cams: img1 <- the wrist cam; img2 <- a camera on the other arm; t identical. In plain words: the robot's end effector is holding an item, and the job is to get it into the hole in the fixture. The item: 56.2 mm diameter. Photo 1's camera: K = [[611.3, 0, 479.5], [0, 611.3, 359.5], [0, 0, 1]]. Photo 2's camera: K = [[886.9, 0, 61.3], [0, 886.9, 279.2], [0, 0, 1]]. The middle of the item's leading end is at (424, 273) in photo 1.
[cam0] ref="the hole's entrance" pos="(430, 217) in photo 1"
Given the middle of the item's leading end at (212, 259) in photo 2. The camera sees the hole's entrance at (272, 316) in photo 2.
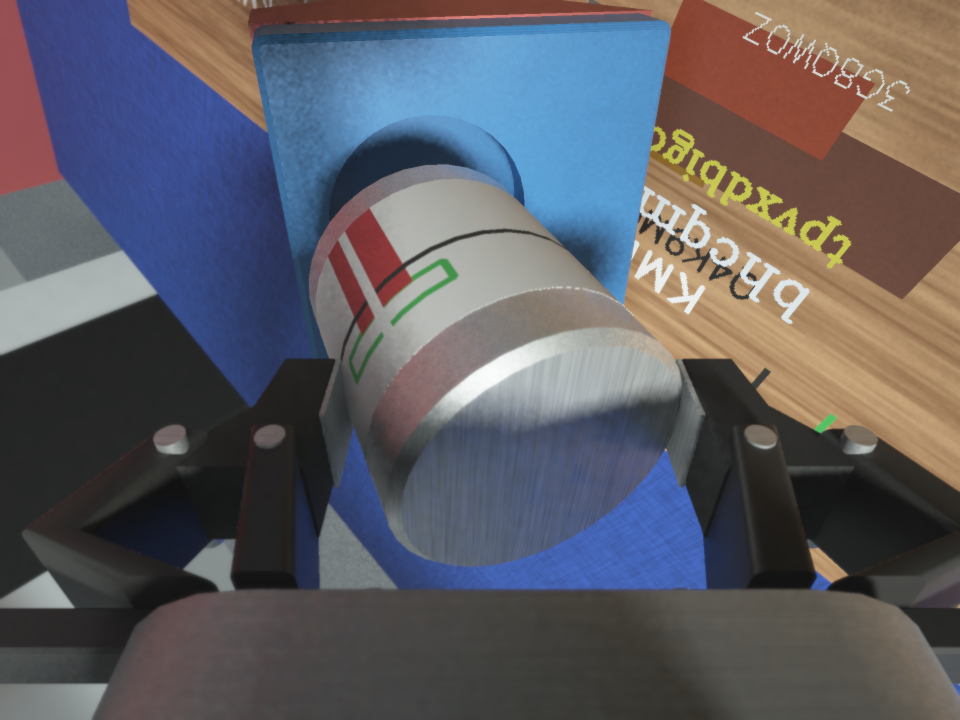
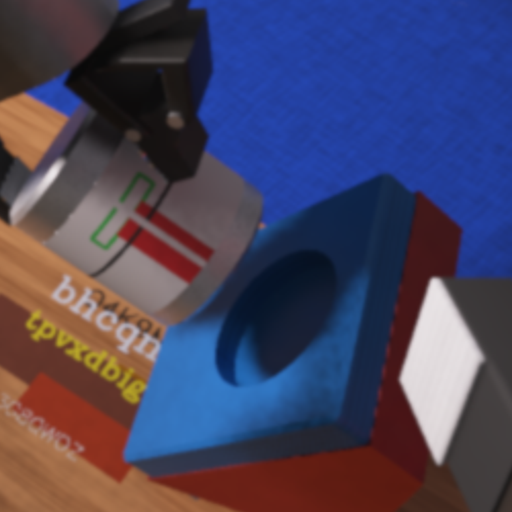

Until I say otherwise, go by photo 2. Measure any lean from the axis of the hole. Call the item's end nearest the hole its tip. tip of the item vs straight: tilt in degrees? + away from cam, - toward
-9°
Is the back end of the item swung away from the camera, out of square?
Yes
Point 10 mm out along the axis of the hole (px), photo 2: (252, 302)
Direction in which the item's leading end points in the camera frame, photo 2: [0.82, 0.54, 0.18]
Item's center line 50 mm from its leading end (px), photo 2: (93, 177)
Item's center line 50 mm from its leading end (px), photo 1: (509, 408)
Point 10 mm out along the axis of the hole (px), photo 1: (437, 232)
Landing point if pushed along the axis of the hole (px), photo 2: (288, 316)
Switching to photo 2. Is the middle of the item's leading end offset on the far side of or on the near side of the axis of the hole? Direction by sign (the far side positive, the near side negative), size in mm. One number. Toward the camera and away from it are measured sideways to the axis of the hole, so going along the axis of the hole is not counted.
-8.3
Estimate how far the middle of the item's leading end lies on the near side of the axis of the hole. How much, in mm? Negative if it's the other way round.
8.3
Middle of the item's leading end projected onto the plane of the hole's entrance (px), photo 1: (400, 212)
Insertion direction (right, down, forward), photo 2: [0.78, 0.54, 0.33]
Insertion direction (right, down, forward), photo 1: [-0.25, -0.58, 0.77]
